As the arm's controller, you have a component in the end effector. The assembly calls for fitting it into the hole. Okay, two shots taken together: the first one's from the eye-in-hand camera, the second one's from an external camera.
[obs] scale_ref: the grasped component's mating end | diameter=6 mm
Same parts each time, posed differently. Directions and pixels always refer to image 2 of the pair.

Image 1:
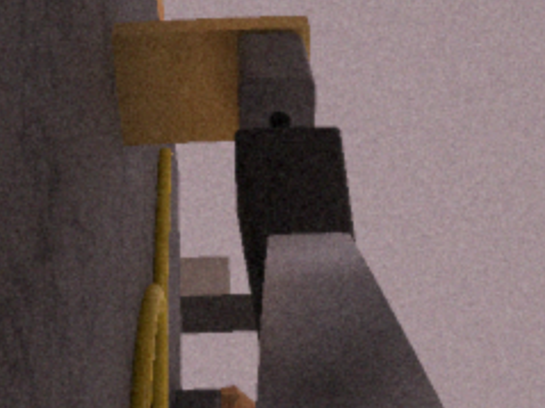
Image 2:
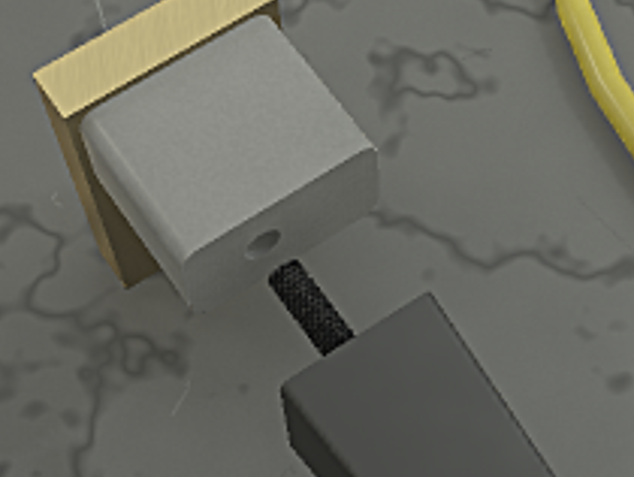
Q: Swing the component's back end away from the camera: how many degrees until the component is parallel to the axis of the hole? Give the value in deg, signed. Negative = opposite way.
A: 0.0
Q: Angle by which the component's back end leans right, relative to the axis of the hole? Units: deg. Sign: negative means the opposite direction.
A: 0.0
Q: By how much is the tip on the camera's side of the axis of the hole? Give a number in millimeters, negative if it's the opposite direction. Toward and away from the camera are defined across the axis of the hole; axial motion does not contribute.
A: 0.0
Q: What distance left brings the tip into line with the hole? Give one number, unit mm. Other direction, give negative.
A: 0.0
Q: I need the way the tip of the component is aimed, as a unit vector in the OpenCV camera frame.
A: [-0.57, -0.75, 0.34]

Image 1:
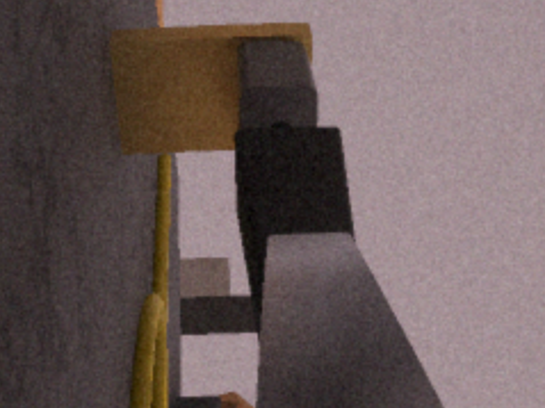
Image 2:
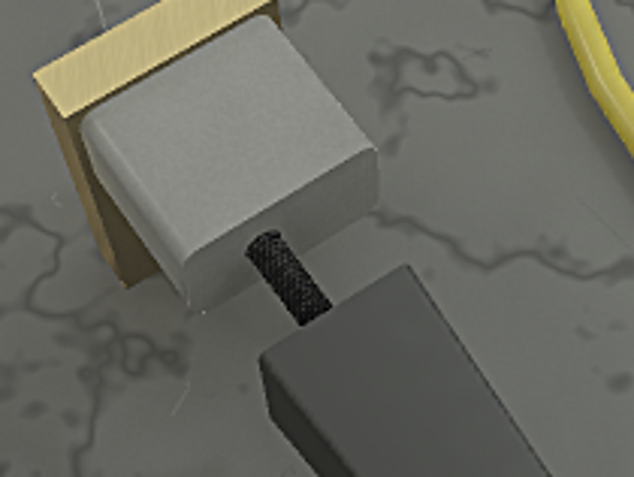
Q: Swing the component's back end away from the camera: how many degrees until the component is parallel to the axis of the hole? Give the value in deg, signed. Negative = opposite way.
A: 0.0
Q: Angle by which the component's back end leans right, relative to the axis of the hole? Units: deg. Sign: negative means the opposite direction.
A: 0.0
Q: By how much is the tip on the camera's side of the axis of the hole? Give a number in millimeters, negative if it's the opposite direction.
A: 0.0
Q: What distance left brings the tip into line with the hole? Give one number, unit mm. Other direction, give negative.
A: 0.0
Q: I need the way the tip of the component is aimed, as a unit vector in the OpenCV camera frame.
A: [-0.57, -0.75, 0.34]

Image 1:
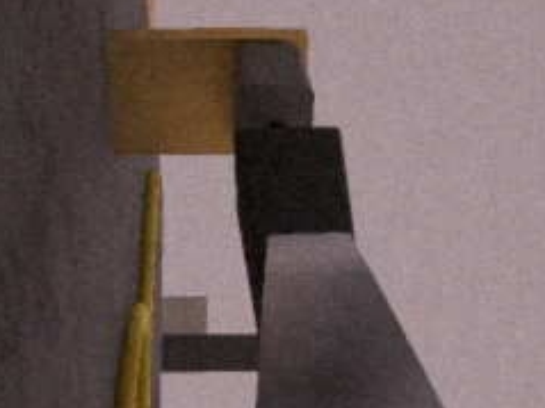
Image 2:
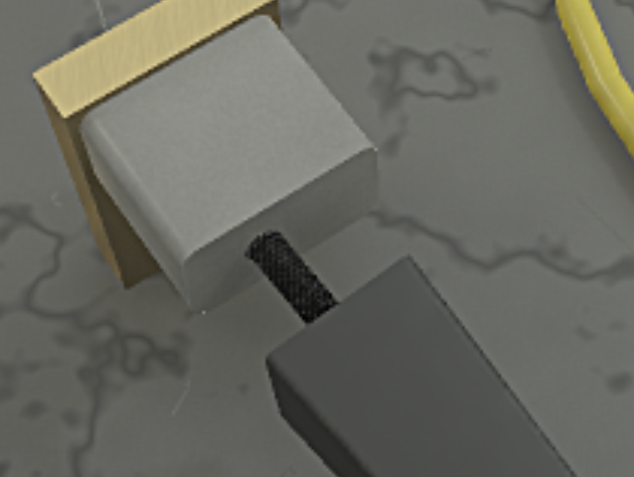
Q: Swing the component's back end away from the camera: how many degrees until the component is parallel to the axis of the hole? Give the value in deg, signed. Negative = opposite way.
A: -0.8
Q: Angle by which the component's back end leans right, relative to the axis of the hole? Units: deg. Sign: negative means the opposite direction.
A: 2.7
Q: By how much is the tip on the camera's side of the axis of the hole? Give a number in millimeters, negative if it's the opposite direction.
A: 1.3
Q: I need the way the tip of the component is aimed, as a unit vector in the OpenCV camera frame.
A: [-0.61, -0.73, 0.32]
